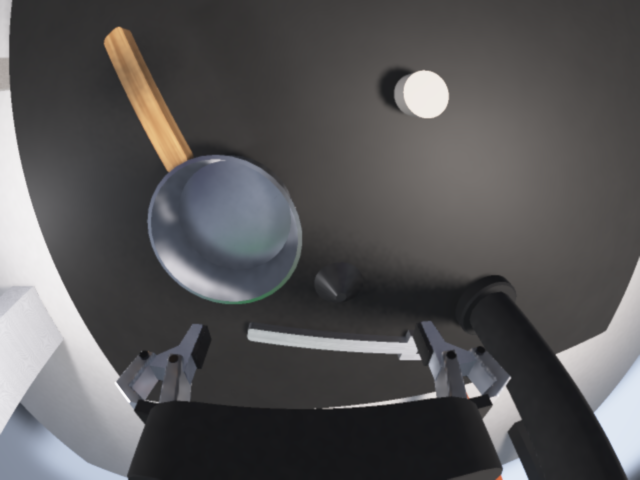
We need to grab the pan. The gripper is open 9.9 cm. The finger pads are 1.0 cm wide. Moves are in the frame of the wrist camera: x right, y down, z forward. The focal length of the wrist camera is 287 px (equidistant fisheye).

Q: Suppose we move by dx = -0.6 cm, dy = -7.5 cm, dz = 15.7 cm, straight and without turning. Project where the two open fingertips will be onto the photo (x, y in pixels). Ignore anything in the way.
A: (261, 209) and (359, 208)

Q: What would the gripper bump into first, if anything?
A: The pan
